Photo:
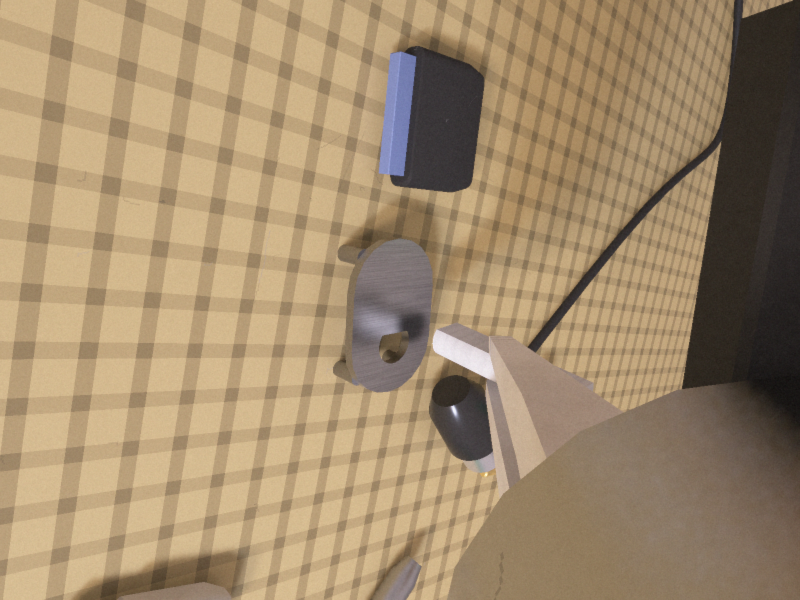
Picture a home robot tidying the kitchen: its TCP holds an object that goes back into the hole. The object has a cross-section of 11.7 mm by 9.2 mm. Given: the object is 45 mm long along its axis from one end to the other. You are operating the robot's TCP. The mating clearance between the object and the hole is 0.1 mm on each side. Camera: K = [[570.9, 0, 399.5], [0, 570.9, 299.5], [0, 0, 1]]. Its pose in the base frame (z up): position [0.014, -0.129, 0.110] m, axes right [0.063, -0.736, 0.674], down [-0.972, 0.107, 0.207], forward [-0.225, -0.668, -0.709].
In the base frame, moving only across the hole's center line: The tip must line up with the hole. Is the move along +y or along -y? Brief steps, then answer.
Move toward the bottom of the picture ≈ 7.6 mm, along [-0.92, 0.39, 0.00]
Move to the far side ≈ -12.0 mm, along [-0.39, -0.92, 0.00]
y: 7.6 × 0.39 + -12.0 × -0.92 = 14.0 mm
So: +y

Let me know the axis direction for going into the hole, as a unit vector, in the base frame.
[0.00, 0.00, -1.00]

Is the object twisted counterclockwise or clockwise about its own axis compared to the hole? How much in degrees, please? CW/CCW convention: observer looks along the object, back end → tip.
4° counterclockwise

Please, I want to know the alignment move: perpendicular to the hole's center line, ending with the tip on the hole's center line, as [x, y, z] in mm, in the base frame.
[-2.3, 14.0, 0.0]

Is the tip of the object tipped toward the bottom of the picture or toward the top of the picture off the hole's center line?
Up

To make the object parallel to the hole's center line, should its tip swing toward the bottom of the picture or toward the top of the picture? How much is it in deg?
5° down

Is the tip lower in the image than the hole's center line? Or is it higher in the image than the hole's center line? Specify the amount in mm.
7.6 mm higher

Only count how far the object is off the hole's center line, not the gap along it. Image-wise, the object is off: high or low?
High

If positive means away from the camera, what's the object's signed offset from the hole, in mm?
+12.0 mm

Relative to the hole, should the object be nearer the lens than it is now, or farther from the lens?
Nearer

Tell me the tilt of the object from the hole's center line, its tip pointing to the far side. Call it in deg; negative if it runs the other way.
-7

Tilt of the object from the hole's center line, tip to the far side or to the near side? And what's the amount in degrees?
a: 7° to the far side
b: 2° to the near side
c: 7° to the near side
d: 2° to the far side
c
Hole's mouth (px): [394, 344]
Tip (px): [445, 335]
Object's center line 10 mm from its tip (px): [471, 348]
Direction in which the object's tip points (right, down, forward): [-0.71, -0.32, 0.62]
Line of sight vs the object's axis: 57°
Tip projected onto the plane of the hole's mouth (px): [428, 329]
